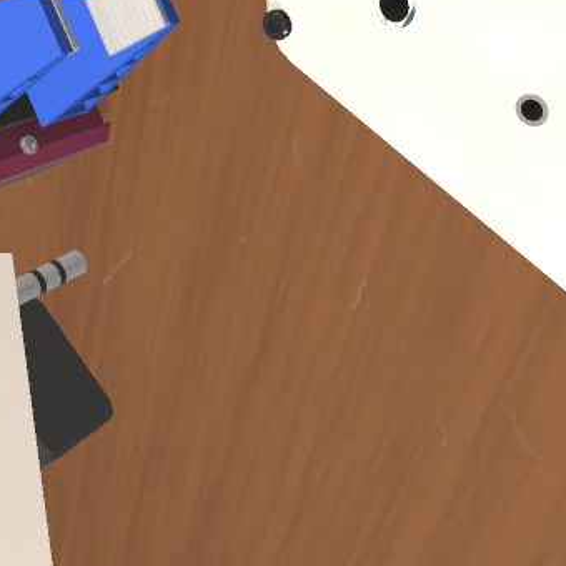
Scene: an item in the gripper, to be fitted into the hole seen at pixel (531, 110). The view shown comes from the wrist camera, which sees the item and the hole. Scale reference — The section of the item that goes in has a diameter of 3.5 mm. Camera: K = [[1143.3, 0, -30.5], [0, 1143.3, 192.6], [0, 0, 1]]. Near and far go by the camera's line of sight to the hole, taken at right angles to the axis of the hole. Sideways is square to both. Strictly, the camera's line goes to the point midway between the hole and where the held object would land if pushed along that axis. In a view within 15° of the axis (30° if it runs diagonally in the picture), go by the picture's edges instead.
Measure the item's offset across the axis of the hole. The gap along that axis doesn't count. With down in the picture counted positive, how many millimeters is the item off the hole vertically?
-13.6 mm

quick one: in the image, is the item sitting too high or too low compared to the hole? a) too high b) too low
a

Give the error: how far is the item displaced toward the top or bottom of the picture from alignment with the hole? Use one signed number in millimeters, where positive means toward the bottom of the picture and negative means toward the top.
-13.6 mm

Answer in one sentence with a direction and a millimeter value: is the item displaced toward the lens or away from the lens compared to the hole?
It is displaced 11.1 mm away from the lens.

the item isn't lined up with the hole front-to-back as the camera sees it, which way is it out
back, away from the camera
